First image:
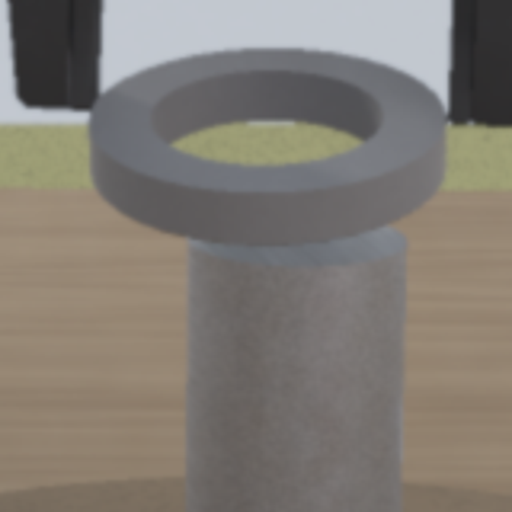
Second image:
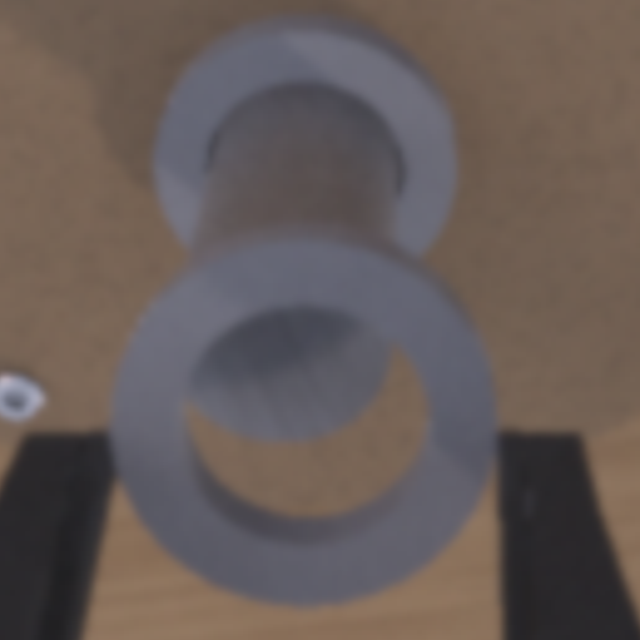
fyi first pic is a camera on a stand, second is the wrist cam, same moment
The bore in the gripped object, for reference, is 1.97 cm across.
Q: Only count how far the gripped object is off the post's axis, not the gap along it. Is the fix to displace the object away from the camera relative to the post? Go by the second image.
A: No
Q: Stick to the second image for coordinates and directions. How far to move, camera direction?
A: 1 mm toward the camera.
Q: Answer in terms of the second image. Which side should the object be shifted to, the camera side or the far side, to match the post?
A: The camera side, 1 mm.
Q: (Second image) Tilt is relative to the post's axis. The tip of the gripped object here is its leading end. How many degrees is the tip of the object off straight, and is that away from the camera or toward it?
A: 12°, away from the camera
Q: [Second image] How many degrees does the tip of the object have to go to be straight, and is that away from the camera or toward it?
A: 12°, toward the camera
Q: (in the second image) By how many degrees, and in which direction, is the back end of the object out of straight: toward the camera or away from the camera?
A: 12°, toward the camera
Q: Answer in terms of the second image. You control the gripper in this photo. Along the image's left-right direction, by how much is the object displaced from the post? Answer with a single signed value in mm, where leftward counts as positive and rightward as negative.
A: -3 mm
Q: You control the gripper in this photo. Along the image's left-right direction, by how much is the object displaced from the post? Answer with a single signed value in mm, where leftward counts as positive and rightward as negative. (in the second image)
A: -3 mm
